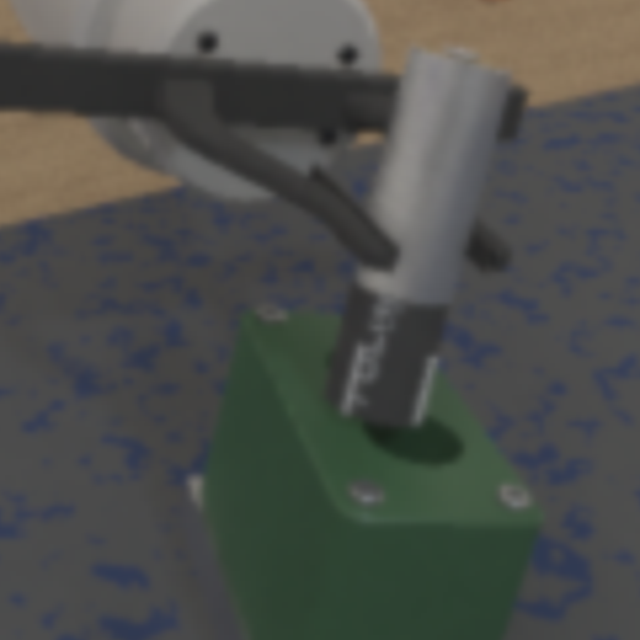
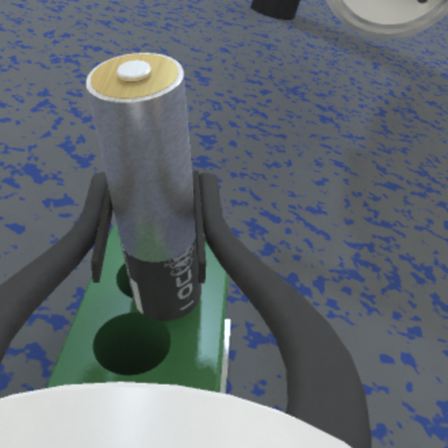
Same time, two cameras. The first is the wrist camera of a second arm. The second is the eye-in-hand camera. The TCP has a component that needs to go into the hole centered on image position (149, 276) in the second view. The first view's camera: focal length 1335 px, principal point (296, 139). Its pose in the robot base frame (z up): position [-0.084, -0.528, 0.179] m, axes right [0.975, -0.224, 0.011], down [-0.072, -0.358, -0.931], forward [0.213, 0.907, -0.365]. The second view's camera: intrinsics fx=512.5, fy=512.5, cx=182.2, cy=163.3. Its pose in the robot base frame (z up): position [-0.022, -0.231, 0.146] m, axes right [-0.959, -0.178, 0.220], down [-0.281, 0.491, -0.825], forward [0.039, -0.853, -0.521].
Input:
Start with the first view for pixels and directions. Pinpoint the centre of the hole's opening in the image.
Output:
(412, 435)
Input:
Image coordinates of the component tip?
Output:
(371, 406)
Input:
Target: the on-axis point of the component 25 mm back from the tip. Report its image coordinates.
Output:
(405, 275)
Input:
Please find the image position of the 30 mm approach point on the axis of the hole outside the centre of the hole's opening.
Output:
(456, 285)
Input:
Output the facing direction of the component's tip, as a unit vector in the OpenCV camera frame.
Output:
[-0.23, 0.96, 0.14]
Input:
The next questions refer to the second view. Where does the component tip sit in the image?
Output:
(167, 291)
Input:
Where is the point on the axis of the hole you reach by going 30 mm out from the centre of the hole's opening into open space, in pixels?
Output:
(145, 186)
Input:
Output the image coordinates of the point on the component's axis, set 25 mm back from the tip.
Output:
(157, 225)
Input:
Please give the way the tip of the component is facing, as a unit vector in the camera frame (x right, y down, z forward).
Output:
[0.07, 0.78, 0.62]
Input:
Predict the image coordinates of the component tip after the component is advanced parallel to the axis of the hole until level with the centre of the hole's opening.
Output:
(167, 295)
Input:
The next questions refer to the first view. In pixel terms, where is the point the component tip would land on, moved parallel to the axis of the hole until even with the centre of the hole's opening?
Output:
(369, 413)
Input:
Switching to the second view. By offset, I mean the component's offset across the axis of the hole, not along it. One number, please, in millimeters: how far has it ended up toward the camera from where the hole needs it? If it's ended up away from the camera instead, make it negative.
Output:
+7.7 mm
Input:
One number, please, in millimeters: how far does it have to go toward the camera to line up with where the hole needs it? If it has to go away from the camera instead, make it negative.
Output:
-7.7 mm
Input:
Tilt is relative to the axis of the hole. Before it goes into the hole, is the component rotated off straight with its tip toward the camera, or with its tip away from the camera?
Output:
It's rotated with its tip away from the camera.
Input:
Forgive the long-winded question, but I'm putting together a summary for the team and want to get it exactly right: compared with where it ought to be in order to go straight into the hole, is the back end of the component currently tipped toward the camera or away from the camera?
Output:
Toward
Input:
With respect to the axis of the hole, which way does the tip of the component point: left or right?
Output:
Right
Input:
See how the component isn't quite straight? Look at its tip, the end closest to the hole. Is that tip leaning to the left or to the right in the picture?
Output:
Right
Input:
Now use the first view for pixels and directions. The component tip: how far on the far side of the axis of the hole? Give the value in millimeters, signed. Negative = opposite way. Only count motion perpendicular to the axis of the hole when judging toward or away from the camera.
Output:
3.1
